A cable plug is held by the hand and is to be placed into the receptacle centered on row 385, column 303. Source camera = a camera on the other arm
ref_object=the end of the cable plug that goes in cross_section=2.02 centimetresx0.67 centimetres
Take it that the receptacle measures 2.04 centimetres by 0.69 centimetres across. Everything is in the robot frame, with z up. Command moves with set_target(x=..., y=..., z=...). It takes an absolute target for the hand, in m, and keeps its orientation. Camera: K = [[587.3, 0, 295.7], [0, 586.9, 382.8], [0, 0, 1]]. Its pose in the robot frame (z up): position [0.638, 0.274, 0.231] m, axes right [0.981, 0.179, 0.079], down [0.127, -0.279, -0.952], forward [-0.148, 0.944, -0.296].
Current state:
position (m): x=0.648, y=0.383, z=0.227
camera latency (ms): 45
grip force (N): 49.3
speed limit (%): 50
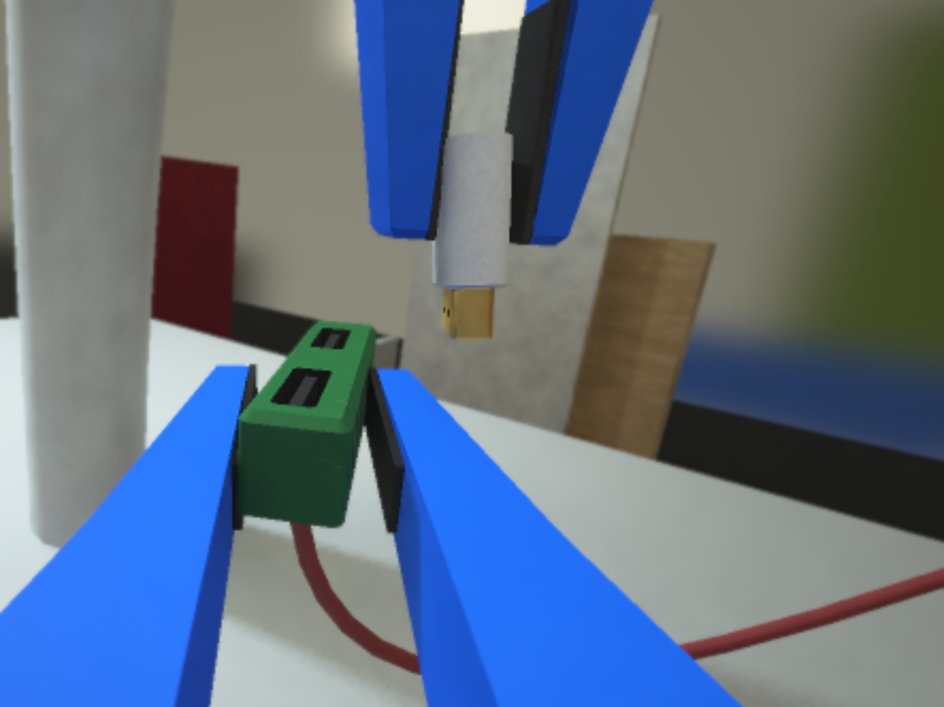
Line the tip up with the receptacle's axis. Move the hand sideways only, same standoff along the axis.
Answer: set_target(x=0.622, y=0.364, z=0.226)
